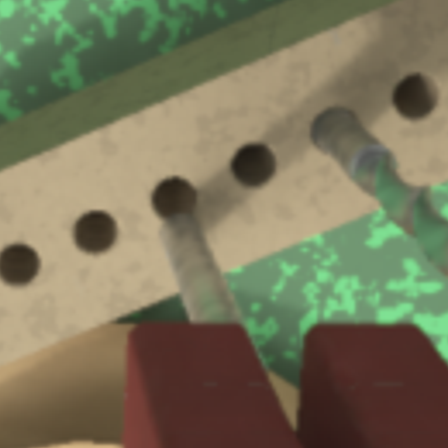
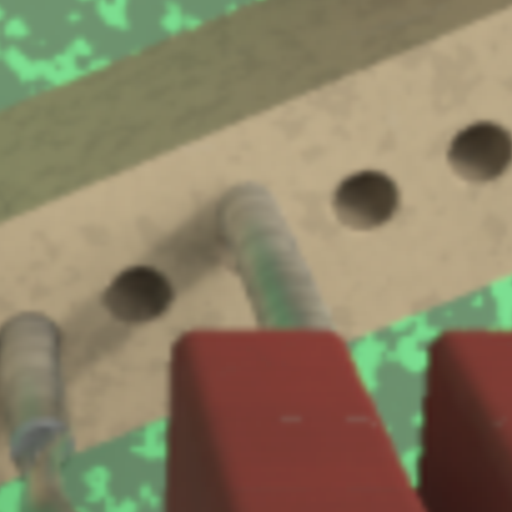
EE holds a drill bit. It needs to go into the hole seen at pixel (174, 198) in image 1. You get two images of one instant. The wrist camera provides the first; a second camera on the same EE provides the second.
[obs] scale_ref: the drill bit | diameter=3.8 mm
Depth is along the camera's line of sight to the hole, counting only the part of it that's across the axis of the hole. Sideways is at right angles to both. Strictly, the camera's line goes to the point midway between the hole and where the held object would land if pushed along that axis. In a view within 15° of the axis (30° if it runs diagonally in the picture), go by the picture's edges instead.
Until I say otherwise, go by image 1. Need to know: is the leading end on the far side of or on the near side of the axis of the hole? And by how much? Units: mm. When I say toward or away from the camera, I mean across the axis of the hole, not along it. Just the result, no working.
3 mm to the far side

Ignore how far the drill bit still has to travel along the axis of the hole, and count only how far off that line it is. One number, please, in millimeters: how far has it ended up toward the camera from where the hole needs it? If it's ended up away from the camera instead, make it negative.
-3 mm

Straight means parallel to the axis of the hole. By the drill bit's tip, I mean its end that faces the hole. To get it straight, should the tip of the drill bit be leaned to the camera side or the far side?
Lean it 3° to the far side.

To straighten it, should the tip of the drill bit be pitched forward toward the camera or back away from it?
The tip should be pitched back away from the camera.
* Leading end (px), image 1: [179, 231]
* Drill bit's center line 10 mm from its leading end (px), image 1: [197, 273]
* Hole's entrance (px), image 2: [251, 250]
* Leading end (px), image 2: [246, 208]
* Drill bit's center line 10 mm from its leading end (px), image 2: [272, 269]
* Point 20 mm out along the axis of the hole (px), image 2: [315, 408]
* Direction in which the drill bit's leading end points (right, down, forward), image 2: [-0.02, -0.31, 0.95]
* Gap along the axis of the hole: 0 mm
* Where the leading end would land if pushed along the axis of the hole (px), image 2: [246, 206]
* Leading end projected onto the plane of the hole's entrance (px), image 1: [179, 230]
